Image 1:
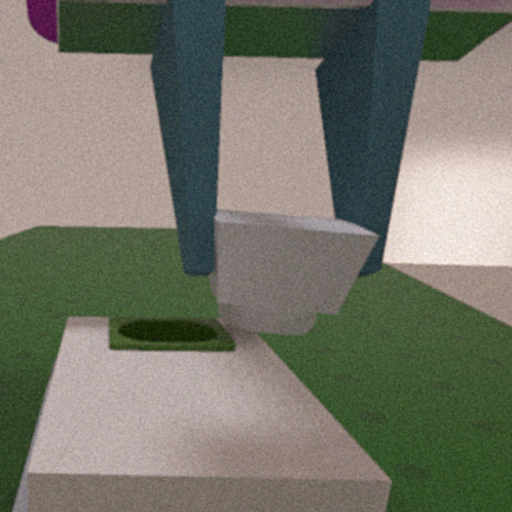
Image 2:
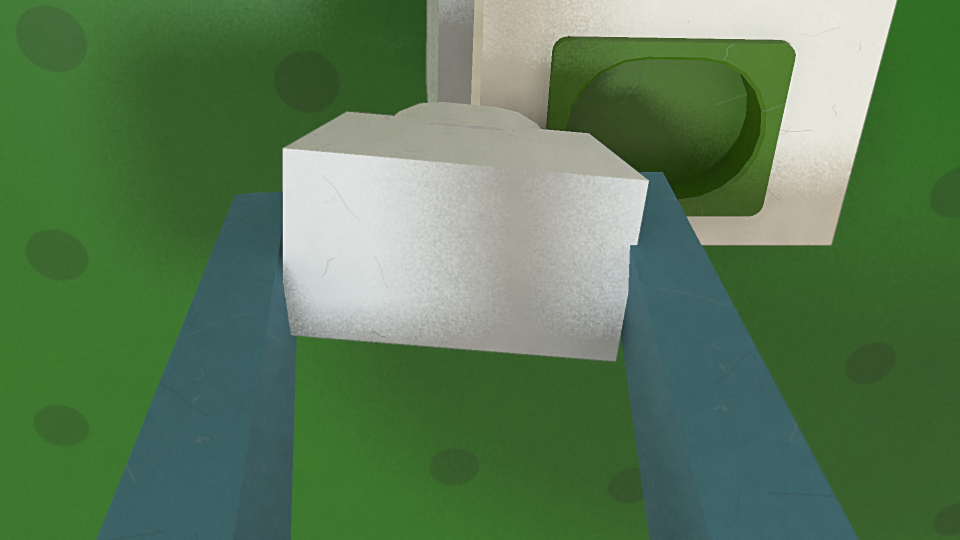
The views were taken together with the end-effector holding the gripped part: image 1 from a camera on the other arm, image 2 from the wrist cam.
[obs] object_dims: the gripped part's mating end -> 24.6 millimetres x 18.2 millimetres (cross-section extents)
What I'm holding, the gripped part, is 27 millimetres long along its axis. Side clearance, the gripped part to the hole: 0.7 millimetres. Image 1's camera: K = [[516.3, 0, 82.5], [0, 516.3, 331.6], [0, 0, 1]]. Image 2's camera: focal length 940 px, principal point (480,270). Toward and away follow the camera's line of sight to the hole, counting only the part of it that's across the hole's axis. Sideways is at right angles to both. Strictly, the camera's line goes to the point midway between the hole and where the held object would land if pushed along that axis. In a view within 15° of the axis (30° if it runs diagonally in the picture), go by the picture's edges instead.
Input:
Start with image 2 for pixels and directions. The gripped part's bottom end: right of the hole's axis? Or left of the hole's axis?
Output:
left
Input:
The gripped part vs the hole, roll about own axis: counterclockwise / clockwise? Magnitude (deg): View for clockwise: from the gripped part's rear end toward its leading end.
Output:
3° clockwise
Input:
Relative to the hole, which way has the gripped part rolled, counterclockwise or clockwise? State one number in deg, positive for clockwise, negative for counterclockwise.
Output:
3
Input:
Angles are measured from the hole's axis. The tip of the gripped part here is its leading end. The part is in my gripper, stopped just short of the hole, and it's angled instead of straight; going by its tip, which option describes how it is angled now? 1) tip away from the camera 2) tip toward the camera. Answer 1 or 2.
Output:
1
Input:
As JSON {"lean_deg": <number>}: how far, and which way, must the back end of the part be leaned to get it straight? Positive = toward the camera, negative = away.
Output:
{"lean_deg": -6}
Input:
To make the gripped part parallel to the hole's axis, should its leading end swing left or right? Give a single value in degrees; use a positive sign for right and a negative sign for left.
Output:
-2
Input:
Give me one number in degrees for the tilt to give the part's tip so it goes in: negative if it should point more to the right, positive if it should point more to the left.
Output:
+2°
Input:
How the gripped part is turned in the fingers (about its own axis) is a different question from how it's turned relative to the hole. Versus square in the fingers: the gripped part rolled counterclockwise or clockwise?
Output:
clockwise
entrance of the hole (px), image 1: (167,330)
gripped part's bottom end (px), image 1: (263,321)
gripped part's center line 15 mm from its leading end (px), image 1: (275,267)
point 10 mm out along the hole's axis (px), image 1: (169,292)
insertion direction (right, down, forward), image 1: [0.00, 0.95, 0.30]
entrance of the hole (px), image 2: (664,133)
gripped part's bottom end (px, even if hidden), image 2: (463,169)
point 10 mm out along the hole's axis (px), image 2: (684,166)
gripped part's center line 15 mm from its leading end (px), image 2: (461,215)
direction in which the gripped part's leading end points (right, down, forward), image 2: [0.00, -0.45, 0.89]
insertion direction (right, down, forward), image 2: [-0.07, -0.52, 0.85]
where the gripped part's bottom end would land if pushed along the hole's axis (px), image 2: (463,165)
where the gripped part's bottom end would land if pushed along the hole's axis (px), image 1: (263,325)
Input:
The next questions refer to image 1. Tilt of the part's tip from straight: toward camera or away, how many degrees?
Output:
Away, 4°
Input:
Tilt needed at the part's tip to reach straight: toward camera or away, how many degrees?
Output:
Toward, 4°
